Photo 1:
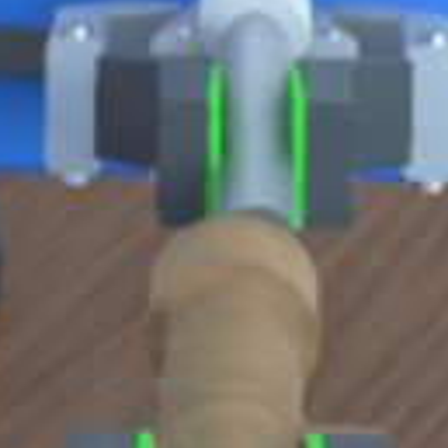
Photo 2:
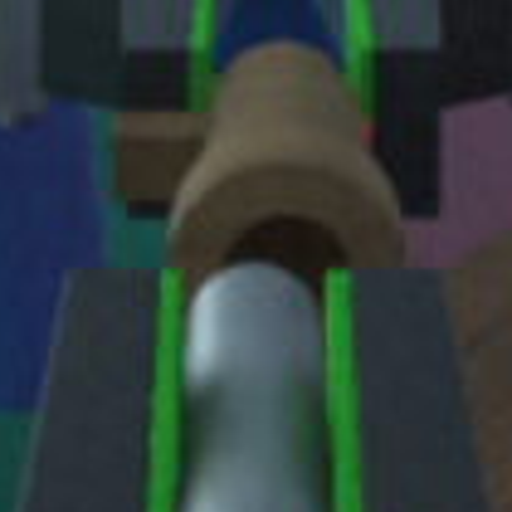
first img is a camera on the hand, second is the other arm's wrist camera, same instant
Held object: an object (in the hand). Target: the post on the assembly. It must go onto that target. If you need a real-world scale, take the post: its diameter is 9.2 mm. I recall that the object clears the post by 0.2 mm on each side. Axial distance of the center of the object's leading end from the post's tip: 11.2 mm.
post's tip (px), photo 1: [255, 242]
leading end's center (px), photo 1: [233, 290]
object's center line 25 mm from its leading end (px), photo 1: [231, 417]
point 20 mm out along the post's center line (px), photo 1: [256, 331]
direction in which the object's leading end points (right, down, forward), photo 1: [0.02, -0.33, 0.94]
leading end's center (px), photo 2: [287, 278]
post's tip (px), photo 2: [254, 329]
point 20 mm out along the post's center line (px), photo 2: [254, 244]
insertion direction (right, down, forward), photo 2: [0.00, 0.09, -1.00]
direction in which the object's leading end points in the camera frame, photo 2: [0.00, 0.09, -1.00]
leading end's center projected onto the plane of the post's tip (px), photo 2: [289, 328]
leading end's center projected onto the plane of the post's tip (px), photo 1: [234, 242]

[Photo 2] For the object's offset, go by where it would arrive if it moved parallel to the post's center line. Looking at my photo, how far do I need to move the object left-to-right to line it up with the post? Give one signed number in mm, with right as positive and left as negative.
-2.4 mm

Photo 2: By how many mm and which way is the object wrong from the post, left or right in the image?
2.4 mm right

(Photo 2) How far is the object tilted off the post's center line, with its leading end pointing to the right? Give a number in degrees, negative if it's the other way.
0

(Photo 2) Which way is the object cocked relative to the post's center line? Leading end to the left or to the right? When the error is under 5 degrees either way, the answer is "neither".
neither
